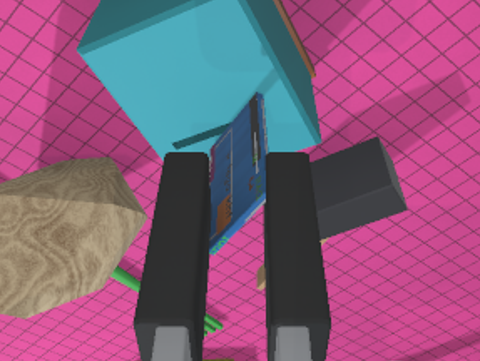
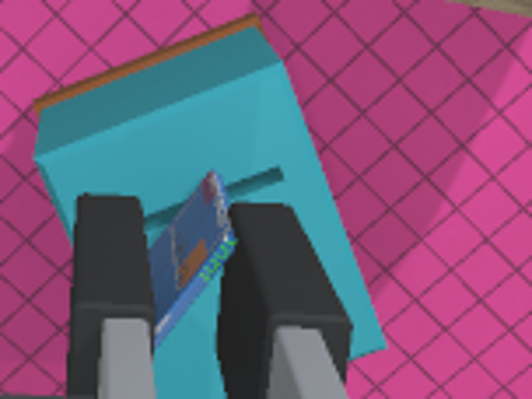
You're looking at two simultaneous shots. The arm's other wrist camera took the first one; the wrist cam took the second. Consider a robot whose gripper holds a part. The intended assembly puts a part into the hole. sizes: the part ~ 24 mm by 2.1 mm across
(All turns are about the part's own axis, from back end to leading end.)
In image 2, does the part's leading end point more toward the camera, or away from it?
Away
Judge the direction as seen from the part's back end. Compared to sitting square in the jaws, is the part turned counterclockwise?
No
